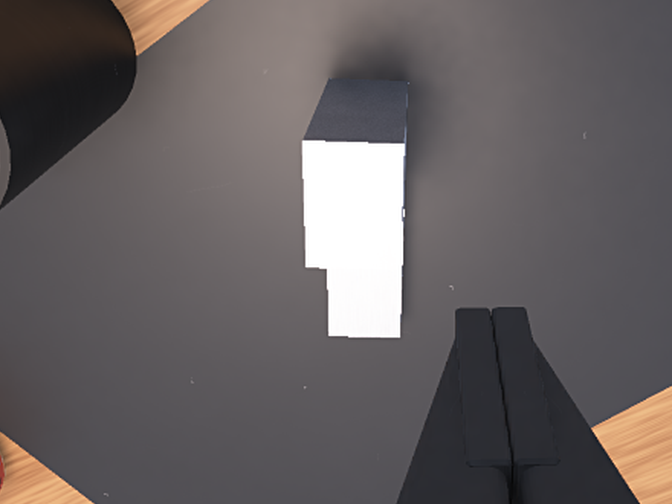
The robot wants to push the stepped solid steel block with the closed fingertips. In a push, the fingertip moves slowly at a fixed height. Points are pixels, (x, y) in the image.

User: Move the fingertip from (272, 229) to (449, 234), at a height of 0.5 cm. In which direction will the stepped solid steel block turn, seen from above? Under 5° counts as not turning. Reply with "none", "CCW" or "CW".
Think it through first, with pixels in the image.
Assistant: In the image, it goes mostly right.
The center of mass is at (362, 192). Projected to the push's height, it's at (366, 168).
The push's line passes below the center of mass.
Pushing right, below the center of mass, turns it counterclockwise.
Answer: CCW
